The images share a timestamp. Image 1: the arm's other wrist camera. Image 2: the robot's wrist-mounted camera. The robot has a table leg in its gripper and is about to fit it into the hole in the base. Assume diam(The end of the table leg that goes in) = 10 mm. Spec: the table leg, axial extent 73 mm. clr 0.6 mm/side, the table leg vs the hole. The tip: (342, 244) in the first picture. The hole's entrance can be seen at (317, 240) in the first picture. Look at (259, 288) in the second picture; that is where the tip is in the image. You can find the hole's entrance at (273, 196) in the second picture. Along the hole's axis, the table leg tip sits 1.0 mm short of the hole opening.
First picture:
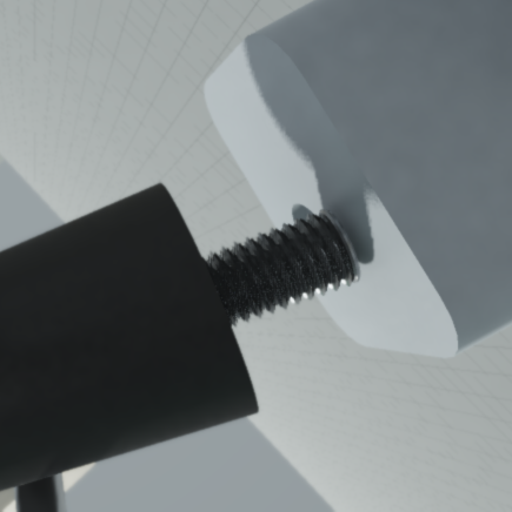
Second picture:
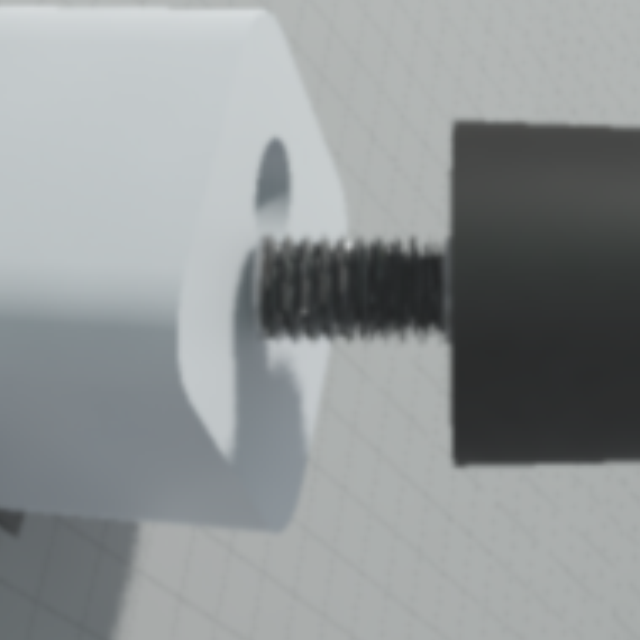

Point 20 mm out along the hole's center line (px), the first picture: (186, 311)
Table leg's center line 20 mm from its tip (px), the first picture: (186, 302)
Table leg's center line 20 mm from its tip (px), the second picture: (484, 290)
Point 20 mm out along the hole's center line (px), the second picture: (484, 205)
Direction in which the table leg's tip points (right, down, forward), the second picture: [-1.00, 0.00, 0.07]
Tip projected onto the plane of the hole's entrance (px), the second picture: (249, 287)
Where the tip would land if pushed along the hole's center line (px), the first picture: (349, 241)
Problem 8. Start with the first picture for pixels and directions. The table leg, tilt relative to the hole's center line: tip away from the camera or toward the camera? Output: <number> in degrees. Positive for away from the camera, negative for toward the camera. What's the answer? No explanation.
-6
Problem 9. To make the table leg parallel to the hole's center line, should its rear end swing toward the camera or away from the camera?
Toward
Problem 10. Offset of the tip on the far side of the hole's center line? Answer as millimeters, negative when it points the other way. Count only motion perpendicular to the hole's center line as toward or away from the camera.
-10
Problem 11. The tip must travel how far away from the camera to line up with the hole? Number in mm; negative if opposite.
10
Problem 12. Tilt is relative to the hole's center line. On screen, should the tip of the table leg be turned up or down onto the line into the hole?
up
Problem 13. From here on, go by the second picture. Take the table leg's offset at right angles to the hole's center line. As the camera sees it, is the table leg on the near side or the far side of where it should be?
the near side
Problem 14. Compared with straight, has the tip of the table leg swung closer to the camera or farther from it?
closer
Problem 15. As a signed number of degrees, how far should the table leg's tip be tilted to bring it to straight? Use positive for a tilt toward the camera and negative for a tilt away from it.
-10°
